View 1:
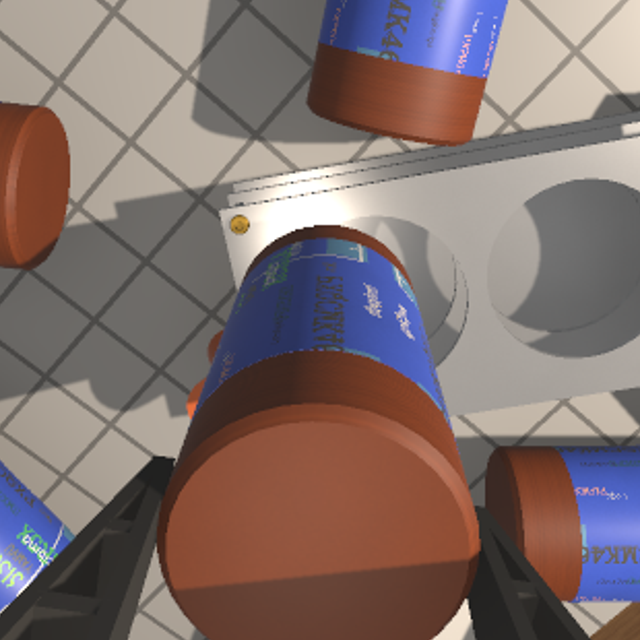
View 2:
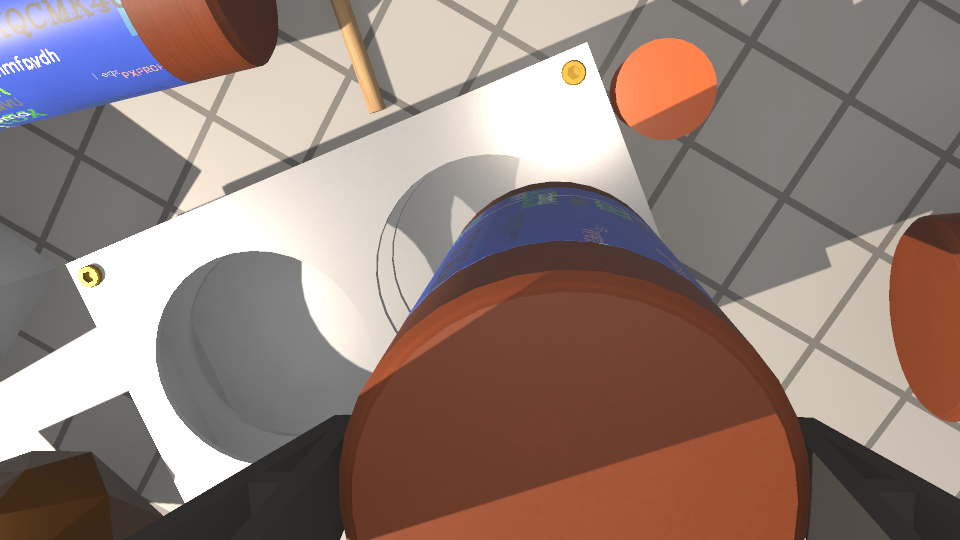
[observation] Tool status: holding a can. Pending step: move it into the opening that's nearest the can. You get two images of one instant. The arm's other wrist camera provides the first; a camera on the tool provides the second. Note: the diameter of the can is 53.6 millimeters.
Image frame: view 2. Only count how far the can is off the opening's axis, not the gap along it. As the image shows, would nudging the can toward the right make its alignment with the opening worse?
Yes
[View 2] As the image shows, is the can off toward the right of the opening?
Yes
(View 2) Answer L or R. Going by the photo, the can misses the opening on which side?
R
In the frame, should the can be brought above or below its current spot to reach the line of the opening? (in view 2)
Above
